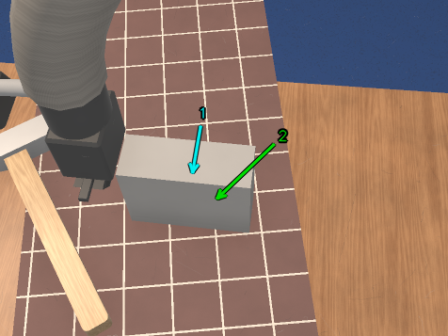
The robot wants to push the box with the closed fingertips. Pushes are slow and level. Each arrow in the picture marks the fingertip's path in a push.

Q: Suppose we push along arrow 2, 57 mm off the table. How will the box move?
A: It slides, and turns clockwise by about 35° (seen from above).
